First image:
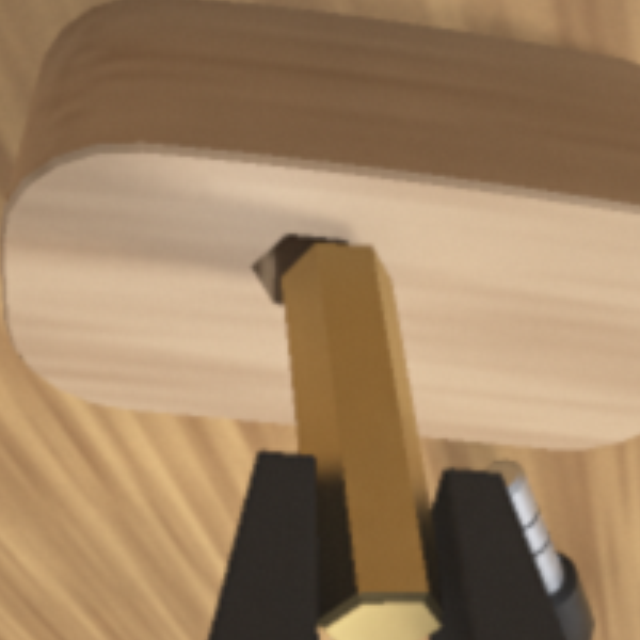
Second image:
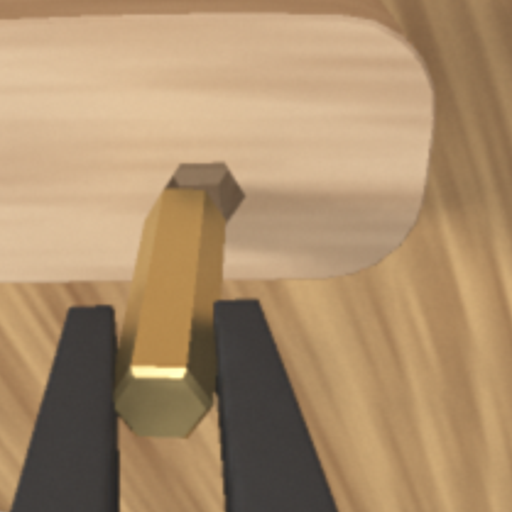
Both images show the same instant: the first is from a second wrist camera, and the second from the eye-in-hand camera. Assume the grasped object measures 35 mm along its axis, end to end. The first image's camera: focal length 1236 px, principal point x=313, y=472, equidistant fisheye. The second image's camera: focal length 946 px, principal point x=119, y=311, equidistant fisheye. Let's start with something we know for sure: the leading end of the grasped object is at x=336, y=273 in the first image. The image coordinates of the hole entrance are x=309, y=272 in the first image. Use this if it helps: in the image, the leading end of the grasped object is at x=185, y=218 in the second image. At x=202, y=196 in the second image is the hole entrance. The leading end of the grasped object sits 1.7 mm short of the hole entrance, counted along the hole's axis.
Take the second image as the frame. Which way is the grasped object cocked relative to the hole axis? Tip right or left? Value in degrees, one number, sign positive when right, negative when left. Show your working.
Tip at x=185, y=218
30 mm back along its center line: x=164, y=376
If it were straight, that would be at x=192, y=377
The difference has a component of 28.6 px left
At about 10.65 px/mm, that's 28.6 / 10.65 = 2.7 mm
Its rear end leans asin(2.7 / 30) = 5° that way, so its tip points right
=> 5
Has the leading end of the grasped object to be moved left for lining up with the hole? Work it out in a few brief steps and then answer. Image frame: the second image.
Tip at x=185, y=218, hole at x=202, y=196
Gap along the axis ≈ 1.7 mm
Pushed straight in, it lands at x=185, y=211
Its miss has a component of 18.2 px left
Scale that way ≈ 8.27 px/mm
Offset = 18.2 / 8.27 = 2.2 mm
=> No
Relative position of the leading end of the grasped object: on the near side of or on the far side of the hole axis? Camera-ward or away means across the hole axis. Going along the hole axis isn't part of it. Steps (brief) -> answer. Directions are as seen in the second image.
The second image: tip at x=185, y=218, hole at x=202, y=196
The first image: tip at x=336, y=273, hole at x=309, y=272
Let g be the gap along the axis, d the offset away from the second image's camera, and s the offset to the right in the second image
s ≈ -2.2 mm
In the second image it looks 2.4 mm out along the axis: 0.48 g + 0.88 d + 0.02 s = 2.4
In the first image it looks 0.1 mm out along the axis: 0.71 g - 0.7 d - 0.06 s = 0.1
Solving: g = 1.8 mm, d = 1.8 mm
=> Far side
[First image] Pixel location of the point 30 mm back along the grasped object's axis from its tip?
x=376, y=573
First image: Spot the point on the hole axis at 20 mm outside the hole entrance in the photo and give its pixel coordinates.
x=308, y=454
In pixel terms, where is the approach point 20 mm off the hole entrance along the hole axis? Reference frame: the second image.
x=210, y=289
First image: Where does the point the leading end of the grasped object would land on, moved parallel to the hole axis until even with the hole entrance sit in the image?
x=336, y=259
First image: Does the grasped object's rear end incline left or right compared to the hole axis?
Right
